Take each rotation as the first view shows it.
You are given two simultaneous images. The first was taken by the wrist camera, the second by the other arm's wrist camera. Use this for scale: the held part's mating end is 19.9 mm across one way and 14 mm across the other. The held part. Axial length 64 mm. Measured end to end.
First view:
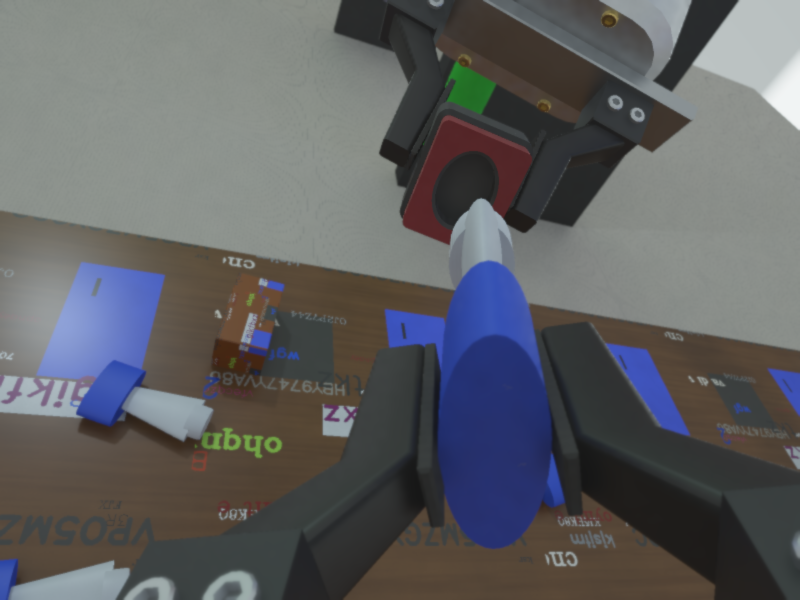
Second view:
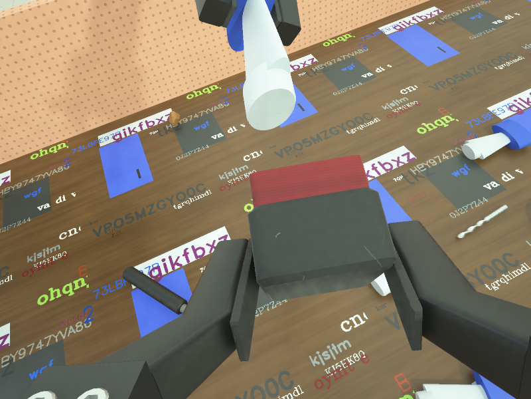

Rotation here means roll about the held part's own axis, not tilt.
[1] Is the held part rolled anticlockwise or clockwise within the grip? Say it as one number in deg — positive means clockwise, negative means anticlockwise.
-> 6.8
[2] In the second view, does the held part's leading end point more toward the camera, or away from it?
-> Toward
